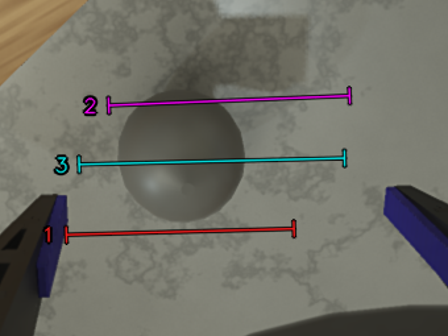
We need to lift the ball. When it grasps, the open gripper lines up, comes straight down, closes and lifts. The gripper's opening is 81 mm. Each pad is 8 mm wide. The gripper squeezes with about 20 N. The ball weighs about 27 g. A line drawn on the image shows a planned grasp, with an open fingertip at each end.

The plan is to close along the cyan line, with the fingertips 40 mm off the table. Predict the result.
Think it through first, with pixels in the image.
Open fingertips: (79, 164) and (344, 158)
Way in: clear.
The fingers overlap it by 3 mm from their tips.
They meet a corner or a slope.
That's too steep for friction to hold.
Answer: It slips out as the fingers close.
